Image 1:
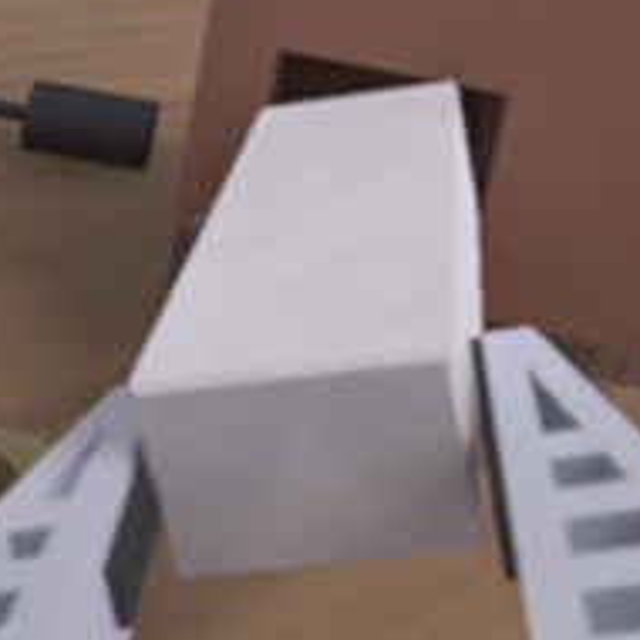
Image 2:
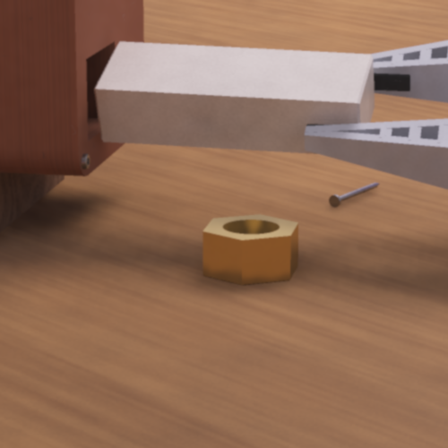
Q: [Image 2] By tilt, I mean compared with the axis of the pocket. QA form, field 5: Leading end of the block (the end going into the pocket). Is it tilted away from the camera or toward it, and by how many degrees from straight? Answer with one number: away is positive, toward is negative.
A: 2°

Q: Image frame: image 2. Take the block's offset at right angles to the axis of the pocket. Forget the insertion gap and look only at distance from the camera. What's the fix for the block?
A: Move it away from the camera.
